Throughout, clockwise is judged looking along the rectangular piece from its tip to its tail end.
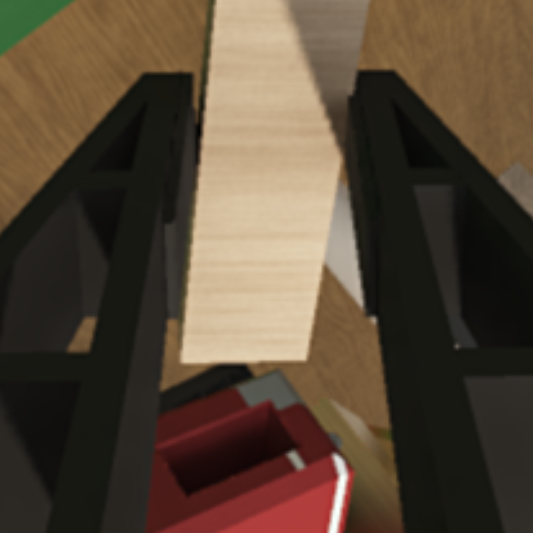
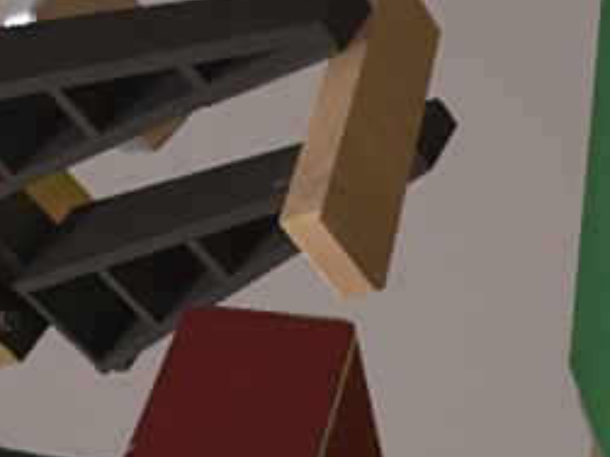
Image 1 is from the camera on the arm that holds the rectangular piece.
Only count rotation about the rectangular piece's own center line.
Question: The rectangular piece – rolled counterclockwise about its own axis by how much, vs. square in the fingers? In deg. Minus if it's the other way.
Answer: -6
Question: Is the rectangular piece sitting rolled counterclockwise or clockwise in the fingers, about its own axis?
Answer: Clockwise
